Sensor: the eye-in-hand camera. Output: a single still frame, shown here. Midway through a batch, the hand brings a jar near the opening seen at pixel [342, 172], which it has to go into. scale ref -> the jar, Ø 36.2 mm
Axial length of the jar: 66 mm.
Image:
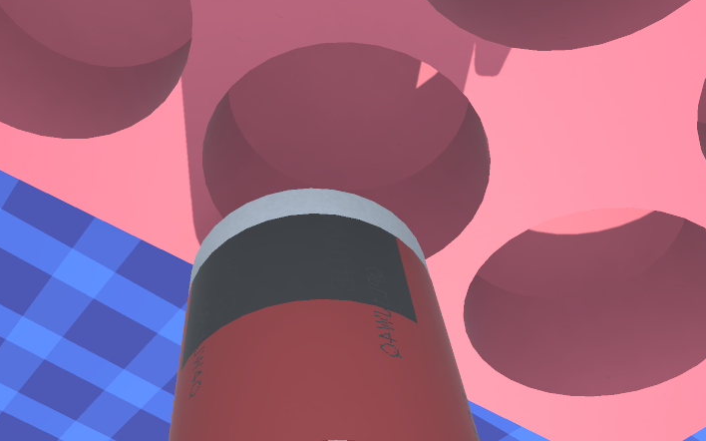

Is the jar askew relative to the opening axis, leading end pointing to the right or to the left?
left
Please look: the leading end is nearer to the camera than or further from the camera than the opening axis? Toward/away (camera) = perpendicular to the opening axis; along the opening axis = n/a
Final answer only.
further
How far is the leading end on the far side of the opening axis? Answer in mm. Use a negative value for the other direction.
18
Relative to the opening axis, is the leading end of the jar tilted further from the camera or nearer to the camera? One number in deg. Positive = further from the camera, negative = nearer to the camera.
3
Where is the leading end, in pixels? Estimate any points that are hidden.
(308, 277)
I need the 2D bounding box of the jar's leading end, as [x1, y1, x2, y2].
[205, 192, 411, 350]
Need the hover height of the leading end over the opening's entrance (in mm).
4 mm
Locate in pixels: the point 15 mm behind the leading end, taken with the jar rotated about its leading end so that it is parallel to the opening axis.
(300, 353)
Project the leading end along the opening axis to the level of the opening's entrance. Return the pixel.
(309, 259)
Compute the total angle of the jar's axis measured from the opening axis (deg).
8°
